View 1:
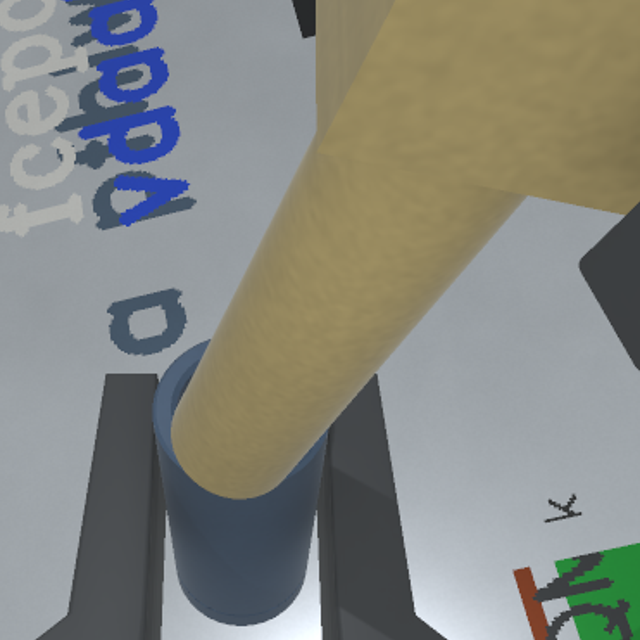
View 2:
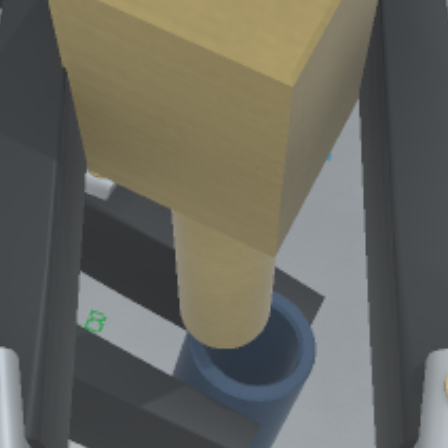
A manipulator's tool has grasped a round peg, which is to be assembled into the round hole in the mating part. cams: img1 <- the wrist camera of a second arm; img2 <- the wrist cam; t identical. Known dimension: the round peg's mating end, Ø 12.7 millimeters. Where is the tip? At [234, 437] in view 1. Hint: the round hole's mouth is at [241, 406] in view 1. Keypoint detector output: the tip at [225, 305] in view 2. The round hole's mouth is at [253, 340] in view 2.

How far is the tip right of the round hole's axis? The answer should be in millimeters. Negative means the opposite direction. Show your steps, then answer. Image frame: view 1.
Tip at [234, 437], round hole at [241, 406]
Gap along the axis ≈ 3.6 mm
Pushed straight in, it lands at [234, 454]
Its miss has a component of 7.4 px left
Scale that way ≈ 9.78 px/mm
Offset = 7.4 / 9.78 = 0.8 mm
So: -0.8
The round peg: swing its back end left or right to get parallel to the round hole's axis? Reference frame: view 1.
Left
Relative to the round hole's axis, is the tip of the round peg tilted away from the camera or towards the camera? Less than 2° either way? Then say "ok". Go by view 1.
Away
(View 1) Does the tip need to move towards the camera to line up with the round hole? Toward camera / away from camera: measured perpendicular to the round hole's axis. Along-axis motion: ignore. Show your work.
View 1: tip at [234, 437], round hole at [241, 406]
View 2: tip at [225, 305], round hole at [253, 340]
Let g be the gap along the axis, d the offset away from view 1's camera, and s the offset to the right in view 1
s ≈ -0.8 mm
In view 1 it looks -3.0 mm out along the axis: 0.5 g + 0.87 d + 0.01 s = -3.0
In view 2 it looks -5.5 mm across the axis (right is positive): 1.0 d - 0.07 s = -5.5
Solving: g = 3.7 mm, d = -5.6 mm
So: No
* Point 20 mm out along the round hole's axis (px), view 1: [241, 289]
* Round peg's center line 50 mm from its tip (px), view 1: [471, 82]
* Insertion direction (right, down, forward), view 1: [0.00, 0.43, 0.90]
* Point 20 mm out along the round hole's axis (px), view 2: [285, 264]
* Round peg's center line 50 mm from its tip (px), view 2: [227, 146]
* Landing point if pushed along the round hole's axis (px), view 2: [220, 318]
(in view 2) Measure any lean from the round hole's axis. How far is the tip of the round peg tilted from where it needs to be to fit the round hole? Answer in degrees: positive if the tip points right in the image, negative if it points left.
+6°
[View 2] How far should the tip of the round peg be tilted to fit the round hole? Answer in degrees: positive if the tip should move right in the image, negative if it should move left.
-6°
